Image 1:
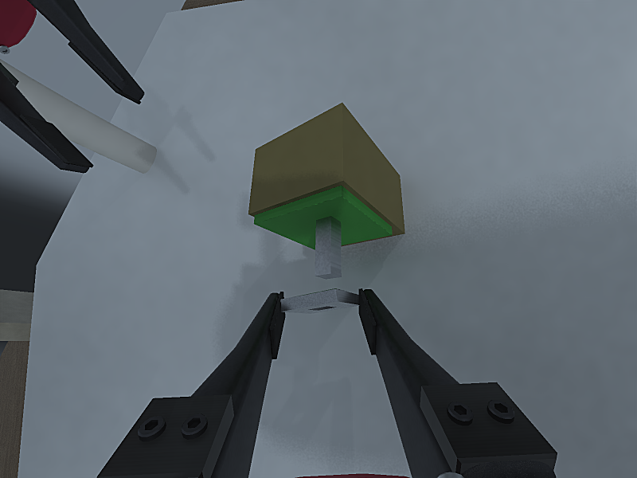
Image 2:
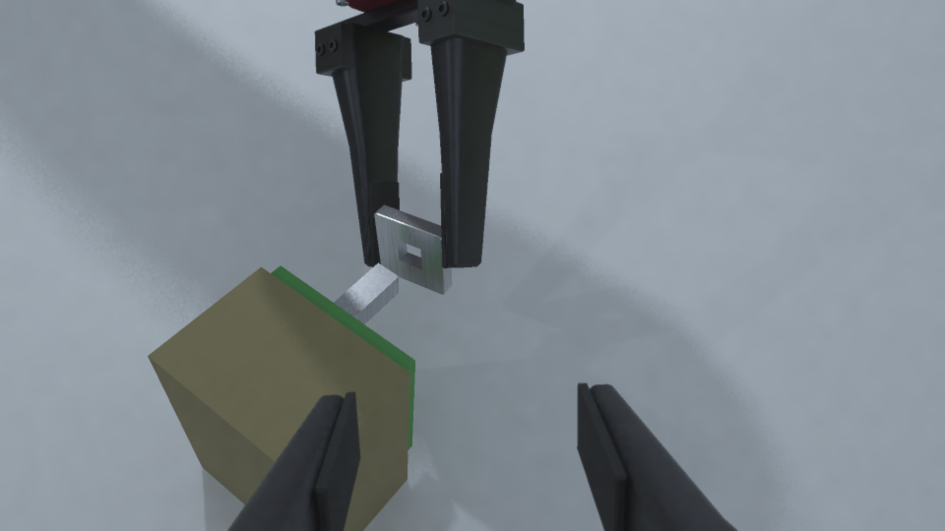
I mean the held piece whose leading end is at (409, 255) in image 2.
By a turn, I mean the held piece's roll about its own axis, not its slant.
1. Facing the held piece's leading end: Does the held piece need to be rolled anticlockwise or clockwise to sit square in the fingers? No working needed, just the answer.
anticlockwise
